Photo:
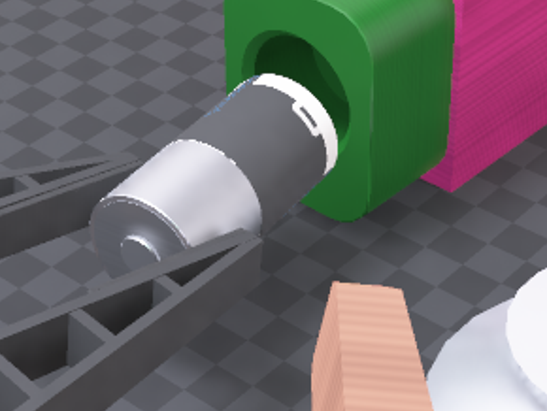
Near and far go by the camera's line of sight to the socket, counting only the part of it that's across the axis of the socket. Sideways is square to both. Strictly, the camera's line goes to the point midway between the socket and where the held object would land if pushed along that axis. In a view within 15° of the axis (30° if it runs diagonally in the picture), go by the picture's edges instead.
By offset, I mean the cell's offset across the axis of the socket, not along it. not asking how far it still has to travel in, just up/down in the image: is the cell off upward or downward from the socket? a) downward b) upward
a
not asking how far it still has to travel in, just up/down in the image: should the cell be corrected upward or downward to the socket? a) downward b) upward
b
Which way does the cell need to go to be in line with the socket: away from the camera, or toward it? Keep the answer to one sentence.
It needs to go away from the camera.
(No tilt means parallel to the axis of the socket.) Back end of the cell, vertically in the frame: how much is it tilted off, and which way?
6.8°, down
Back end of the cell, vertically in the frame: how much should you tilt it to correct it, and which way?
6.8°, up
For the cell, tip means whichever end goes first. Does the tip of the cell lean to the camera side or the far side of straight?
It leans to the far side, by 6.8°.
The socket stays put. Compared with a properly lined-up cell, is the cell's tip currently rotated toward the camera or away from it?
The tip is rotated 6.8° away from the camera.
